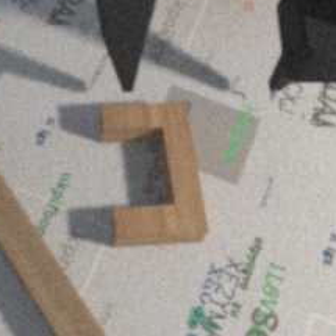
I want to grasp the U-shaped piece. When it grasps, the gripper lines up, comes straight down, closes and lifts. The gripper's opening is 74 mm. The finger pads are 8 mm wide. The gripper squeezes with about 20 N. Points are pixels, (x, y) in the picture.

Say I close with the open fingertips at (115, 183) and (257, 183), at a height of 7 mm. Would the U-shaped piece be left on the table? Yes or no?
No
